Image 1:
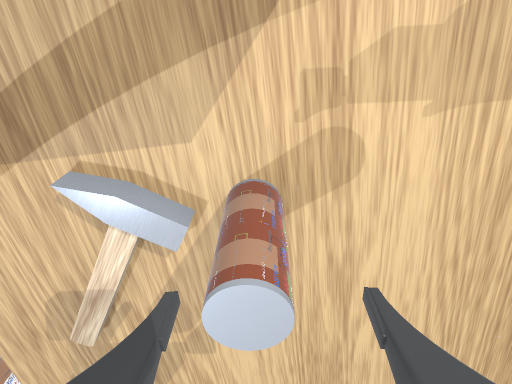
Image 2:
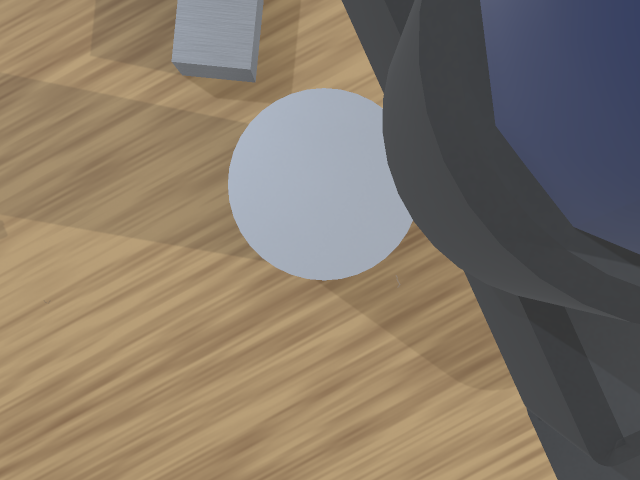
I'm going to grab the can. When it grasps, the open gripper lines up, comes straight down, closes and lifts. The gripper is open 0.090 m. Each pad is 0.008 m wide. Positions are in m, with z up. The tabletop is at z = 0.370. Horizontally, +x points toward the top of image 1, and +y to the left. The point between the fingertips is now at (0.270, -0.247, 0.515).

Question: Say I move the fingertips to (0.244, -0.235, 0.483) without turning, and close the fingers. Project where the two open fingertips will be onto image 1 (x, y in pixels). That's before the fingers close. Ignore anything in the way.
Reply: (177, 287) and (322, 284)

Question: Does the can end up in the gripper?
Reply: Yes

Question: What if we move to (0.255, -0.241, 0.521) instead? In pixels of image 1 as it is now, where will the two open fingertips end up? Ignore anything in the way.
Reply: (168, 327) and (350, 324)

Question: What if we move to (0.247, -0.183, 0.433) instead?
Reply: (125, 235) and (242, 232)

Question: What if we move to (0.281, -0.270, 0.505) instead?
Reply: (227, 265) and (408, 260)
